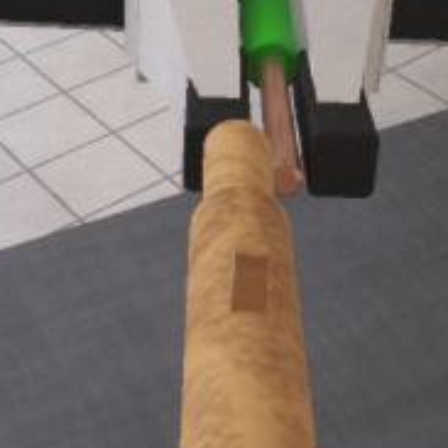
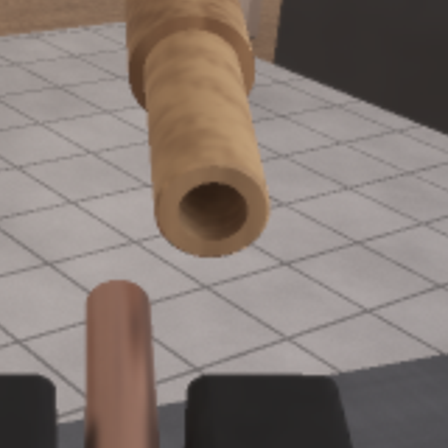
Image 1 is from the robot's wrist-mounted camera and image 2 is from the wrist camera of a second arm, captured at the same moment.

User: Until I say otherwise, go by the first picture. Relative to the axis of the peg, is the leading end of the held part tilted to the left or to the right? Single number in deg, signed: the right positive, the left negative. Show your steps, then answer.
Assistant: Leading end at (236, 148)
50 mm back along its center line: (244, 362)
If it were straight, that would be at (244, 362)
The difference has a component of 0.0 px to the left
At about 9.92 px/mm, that's 0.0 / 9.92 = 0.0 mm
Its rear end leans asin(0.0 / 50) = 0° that way
Final answer: 0
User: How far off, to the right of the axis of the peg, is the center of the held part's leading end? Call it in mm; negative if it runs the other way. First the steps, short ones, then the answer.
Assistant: Leading end at (236, 148), peg at (285, 183)
Gap along the axis ≈ 2.7 mm
Pushed straight on, it lands at (236, 140)
Its miss has a component of 45.4 px to the left
Scale that way ≈ 6.9 px/mm
Offset = 45.4 / 6.9 = 6.6 mm
Final answer: -6.6
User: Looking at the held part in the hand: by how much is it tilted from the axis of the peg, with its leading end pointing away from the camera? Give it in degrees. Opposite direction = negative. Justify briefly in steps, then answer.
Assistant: If it were straight, the held part would be seen about 26° from end-on
It's seen about 26° from end-on
Its rear end leans 26 - 26 = 0°
Final answer: 0
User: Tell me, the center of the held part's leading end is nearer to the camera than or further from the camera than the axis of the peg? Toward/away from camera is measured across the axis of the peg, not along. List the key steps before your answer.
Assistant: The first picture: leading end at (236, 148), peg at (285, 183)
The second picture: leading end at (212, 212), peg at (117, 300)
Let g be the gap along the axis, d the offset away from the first picture's camera, and s the offset to the right in the first picture
s ≈ -6.6 mm
In the first picture it looks -5.7 mm out along the axis: 0.46 g + 0.89 d + 0.04 s = -5.7
In the second picture it looks 6.6 mm out along the axis: 0.62 g - 0.77 d + 0.13 s = 6.6
Solving: g = 2.7 mm, d = -7.5 mm
Final answer: Nearer
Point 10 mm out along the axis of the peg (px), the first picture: (289, 216)
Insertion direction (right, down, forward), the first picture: [-0.02, -0.41, 0.91]
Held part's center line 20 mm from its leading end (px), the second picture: (194, 89)
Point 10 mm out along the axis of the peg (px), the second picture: (115, 226)
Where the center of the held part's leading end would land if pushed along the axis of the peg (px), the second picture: (215, 232)
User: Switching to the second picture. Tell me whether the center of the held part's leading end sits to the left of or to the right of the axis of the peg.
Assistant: Right
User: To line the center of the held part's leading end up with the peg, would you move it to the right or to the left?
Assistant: Left
